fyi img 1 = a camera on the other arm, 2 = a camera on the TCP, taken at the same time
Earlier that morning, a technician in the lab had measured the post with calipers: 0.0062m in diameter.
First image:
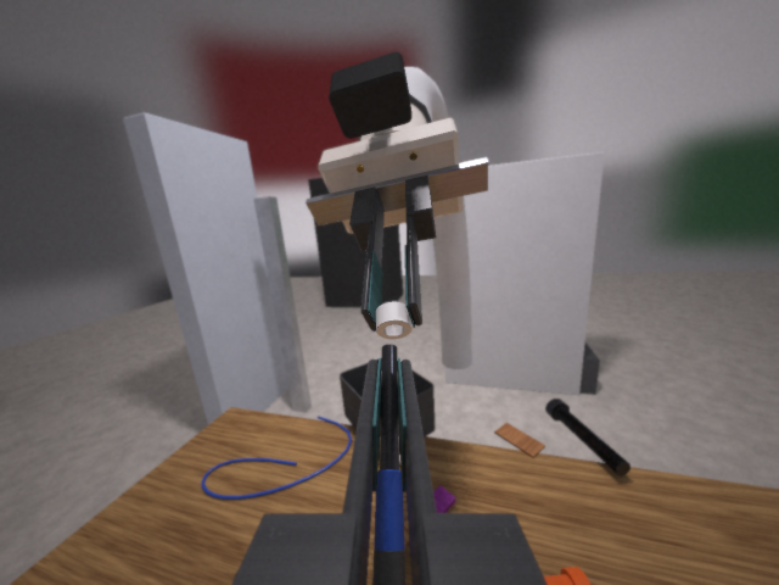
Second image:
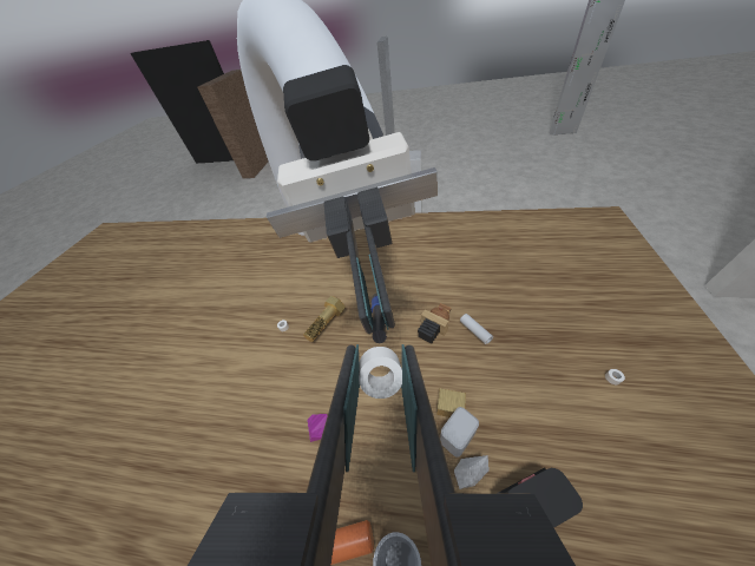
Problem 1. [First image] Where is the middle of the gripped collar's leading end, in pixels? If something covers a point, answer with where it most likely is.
x=394, y=330
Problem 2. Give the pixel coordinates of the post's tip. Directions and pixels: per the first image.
x=389, y=348
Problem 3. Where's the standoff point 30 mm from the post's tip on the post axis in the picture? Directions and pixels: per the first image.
x=389, y=290
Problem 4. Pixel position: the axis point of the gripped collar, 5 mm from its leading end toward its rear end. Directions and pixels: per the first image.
x=393, y=321
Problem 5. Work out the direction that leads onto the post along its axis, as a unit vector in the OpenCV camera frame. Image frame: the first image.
[0.00, 0.78, -0.63]
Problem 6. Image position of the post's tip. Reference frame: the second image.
x=379, y=336
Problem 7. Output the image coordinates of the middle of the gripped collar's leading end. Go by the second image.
x=379, y=365
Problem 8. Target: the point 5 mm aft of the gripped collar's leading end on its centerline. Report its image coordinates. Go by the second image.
x=380, y=371
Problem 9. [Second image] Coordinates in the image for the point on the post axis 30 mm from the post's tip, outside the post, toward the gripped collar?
x=381, y=370
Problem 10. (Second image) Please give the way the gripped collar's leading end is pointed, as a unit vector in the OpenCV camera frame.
[-0.06, -0.16, 0.99]
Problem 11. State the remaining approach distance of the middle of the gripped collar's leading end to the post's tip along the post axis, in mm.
12.4 mm
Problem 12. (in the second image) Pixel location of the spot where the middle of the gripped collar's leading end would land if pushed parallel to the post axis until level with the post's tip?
x=378, y=352
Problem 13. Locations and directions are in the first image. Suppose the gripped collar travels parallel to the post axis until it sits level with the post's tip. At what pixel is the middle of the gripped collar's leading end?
x=394, y=356
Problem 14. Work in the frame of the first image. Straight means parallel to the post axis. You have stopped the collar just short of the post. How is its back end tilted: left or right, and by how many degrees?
Left, 3°
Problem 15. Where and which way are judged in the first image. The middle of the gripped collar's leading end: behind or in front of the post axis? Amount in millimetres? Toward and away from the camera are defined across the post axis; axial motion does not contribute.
7.0 mm behind
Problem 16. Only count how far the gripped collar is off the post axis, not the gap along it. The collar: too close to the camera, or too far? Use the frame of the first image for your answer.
Too far
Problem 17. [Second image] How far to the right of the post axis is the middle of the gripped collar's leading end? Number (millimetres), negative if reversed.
-0.6
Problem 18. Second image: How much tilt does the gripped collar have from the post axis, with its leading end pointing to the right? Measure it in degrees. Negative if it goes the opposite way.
-3
